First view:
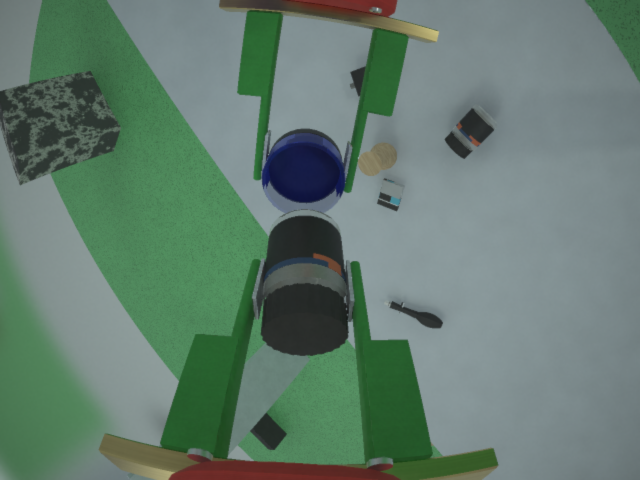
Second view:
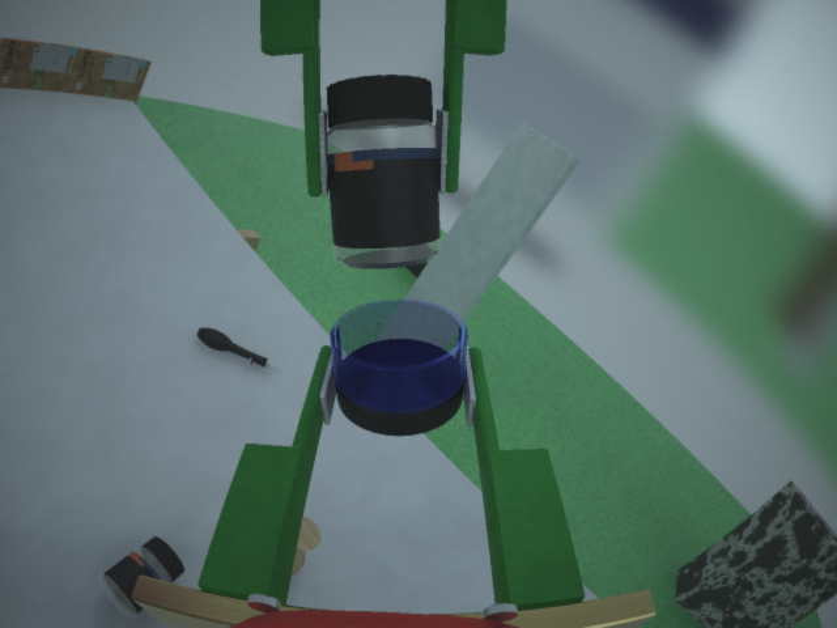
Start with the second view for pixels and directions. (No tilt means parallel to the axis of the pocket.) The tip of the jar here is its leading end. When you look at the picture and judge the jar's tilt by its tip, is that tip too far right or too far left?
The tip is too far right.

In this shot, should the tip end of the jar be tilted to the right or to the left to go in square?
It should be tilted to the left.

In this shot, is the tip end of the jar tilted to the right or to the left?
It's tilted to the right.

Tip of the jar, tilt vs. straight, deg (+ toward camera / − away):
9°

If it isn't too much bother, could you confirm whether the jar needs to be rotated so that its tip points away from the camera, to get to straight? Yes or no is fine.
Yes

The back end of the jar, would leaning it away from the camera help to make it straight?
No

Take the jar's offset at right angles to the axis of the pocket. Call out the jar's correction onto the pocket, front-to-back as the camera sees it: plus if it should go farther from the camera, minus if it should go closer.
-19.8 mm

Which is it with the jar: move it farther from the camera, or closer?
Move it closer to the camera, 19.8 mm.

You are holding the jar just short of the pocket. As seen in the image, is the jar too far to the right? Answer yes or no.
No

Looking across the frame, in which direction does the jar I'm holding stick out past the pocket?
To the left.
